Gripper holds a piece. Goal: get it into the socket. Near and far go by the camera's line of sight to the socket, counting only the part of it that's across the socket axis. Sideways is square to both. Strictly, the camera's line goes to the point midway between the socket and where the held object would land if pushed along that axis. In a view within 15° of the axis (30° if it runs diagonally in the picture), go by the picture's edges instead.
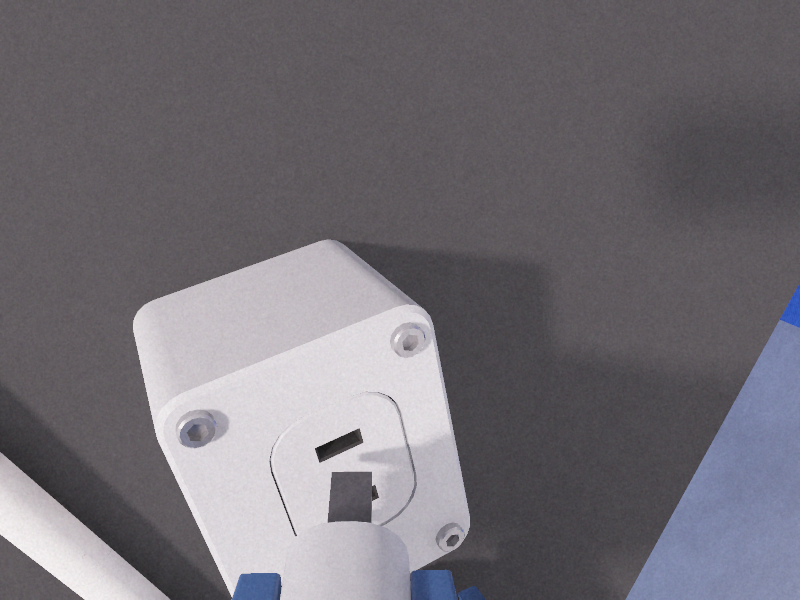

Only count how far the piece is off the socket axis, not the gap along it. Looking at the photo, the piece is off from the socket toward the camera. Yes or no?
No
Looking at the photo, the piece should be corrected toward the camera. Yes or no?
Yes
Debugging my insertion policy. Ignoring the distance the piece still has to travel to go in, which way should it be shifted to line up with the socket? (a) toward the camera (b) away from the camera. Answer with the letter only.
a
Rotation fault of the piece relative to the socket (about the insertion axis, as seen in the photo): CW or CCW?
CW
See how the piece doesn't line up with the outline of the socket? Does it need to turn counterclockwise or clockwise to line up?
counterclockwise
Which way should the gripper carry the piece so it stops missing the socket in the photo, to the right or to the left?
It should carry it to the right.
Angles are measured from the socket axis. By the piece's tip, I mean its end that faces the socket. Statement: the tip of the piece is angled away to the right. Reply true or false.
true
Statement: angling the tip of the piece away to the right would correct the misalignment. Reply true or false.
false
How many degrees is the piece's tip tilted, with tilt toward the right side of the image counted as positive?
24°
